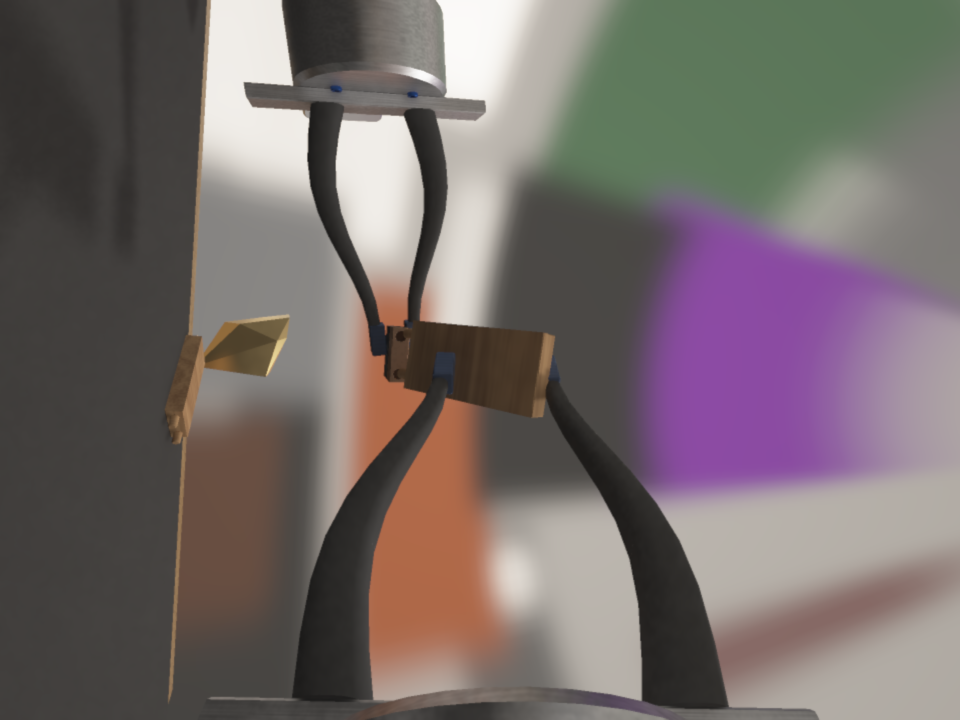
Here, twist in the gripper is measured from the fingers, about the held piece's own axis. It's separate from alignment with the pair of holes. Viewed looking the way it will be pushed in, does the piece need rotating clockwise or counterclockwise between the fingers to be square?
counterclockwise
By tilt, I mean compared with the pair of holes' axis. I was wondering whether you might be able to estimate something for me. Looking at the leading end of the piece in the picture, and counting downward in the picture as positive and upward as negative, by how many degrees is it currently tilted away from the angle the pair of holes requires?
-2.7°
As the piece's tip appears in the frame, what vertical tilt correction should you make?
Tip tilted down
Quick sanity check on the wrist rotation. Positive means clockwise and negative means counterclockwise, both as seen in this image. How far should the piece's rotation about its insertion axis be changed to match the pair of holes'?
-6.2°
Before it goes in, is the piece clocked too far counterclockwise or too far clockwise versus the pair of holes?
clockwise
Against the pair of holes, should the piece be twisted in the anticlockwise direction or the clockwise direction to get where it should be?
anticlockwise
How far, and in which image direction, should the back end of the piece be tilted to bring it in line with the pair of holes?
33.7° to the left
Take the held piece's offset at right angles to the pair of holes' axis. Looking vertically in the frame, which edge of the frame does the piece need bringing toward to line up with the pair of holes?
The bottom edge
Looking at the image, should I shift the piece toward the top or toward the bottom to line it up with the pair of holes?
Shift it toward the bottom of the image.
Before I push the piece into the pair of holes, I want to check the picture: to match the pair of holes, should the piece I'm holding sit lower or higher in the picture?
lower
